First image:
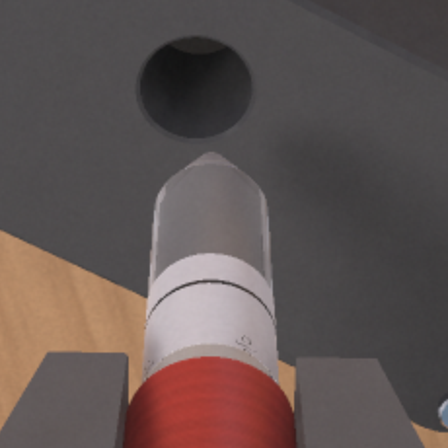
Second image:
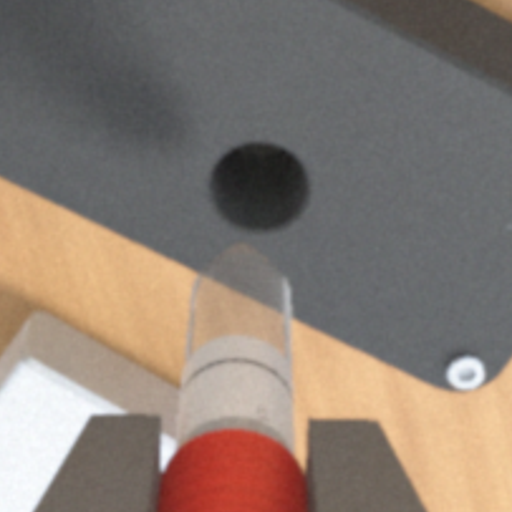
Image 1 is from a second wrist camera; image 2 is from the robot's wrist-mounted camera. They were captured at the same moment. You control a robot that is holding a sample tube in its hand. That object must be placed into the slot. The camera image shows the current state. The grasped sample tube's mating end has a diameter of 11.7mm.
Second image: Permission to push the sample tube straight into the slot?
No. Move the sample tube 2.0 mm to the right. Then slide it straight in.
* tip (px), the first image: [211, 163]
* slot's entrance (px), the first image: [196, 90]
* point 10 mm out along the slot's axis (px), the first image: [194, 130]
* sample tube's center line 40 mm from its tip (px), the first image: [210, 395]
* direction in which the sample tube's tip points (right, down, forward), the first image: [0.00, -0.34, 0.94]
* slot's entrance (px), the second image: [258, 188]
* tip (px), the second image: [242, 252]
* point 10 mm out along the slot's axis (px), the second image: [258, 223]
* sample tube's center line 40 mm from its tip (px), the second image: [234, 461]
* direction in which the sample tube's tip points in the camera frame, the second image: [0.02, -0.36, 0.93]
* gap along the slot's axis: 17.6 mm
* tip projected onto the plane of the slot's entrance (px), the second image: [244, 187]
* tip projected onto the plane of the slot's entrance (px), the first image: [212, 91]
